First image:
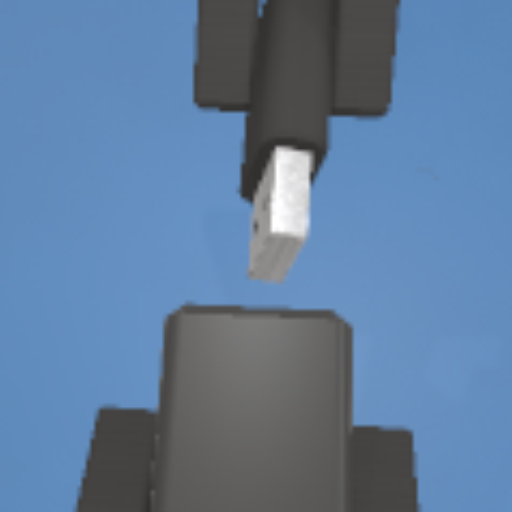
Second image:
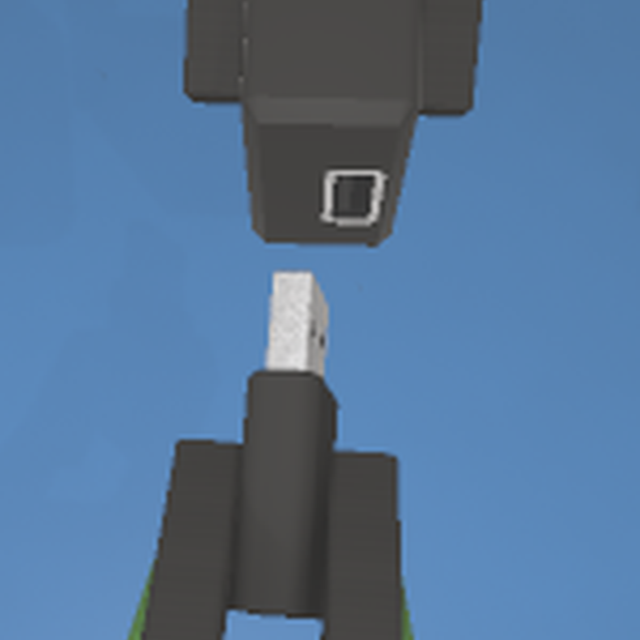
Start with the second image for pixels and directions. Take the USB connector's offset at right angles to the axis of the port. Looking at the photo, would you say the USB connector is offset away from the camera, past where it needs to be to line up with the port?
No
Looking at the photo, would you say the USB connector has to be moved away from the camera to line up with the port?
Yes
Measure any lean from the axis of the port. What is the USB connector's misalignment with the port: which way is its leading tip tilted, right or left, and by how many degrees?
Right, 2 degrees
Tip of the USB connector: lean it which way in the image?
Left
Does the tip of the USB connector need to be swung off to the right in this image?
No.
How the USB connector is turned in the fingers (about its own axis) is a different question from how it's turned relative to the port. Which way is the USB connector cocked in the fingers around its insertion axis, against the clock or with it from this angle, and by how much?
Against the clock, 12°
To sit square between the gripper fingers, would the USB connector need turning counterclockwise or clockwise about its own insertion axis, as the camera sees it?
Clockwise
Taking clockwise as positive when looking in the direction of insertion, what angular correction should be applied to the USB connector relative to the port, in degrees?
11°
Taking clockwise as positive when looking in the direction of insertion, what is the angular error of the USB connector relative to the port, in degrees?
-11°
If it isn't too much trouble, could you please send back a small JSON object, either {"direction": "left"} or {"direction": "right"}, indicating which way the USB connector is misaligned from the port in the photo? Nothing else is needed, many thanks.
{"direction": "left"}
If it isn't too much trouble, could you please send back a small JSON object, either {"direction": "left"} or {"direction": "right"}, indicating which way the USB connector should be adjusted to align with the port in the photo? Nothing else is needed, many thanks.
{"direction": "right"}
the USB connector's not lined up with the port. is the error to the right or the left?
to the left
